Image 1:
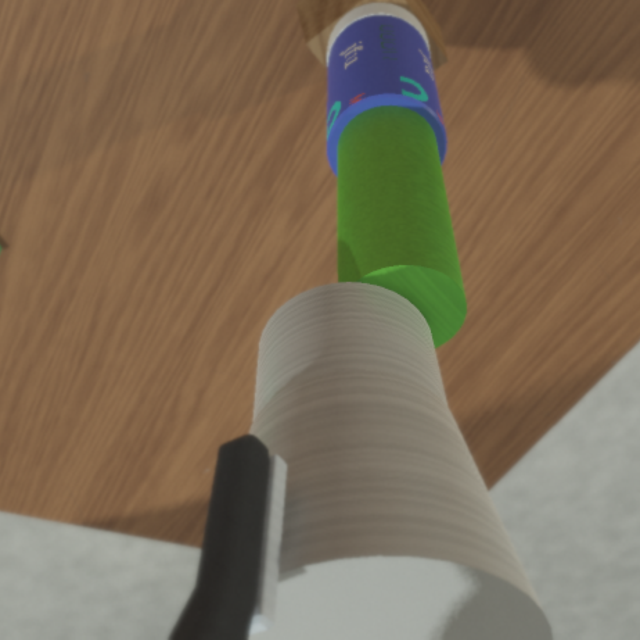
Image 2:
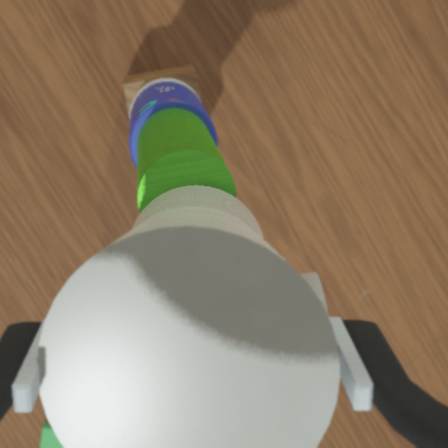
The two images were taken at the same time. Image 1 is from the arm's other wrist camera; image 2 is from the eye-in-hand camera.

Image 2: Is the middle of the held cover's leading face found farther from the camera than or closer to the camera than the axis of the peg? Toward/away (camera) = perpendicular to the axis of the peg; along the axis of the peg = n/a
Farther
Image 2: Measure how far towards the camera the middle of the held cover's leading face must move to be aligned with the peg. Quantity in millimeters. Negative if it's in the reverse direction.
+12.4
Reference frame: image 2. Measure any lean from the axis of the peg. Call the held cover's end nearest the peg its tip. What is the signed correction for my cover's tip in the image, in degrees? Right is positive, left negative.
-5.1°
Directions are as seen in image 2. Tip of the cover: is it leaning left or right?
Right.
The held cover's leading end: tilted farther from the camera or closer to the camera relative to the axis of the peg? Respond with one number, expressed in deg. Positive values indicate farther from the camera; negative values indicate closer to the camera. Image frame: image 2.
+7.3
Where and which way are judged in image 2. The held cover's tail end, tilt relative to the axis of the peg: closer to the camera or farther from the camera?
Closer
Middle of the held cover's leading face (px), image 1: [346, 353]
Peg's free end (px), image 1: [402, 313]
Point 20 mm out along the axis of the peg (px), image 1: [410, 404]
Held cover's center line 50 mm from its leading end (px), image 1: [364, 609]
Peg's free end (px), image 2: [187, 198]
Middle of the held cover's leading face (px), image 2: [196, 252]
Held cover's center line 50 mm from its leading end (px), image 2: [189, 349]
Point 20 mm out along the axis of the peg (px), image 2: [195, 229]
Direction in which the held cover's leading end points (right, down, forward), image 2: [0.04, -0.15, 0.99]
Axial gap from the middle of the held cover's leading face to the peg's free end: 2.5 mm
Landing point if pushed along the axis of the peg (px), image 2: [195, 247]
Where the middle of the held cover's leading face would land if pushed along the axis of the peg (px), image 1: [346, 343]
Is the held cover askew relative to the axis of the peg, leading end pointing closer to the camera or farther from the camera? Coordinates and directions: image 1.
Farther
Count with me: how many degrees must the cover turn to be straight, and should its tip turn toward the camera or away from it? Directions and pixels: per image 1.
8.5 degrees, toward the camera.
